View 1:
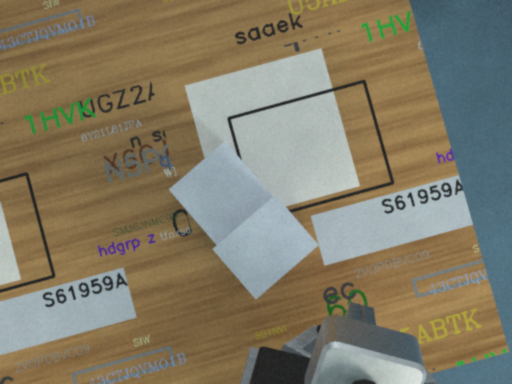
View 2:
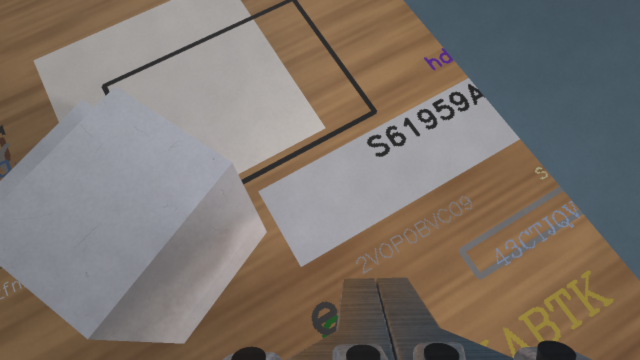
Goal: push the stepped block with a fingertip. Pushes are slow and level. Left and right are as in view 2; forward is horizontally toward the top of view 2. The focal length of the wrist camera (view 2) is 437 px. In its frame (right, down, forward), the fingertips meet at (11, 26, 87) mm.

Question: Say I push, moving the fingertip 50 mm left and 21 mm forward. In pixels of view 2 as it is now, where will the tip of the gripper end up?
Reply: (140, 213)

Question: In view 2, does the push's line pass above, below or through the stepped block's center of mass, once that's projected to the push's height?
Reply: Through it

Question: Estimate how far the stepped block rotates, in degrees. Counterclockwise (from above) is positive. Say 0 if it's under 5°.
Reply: 0
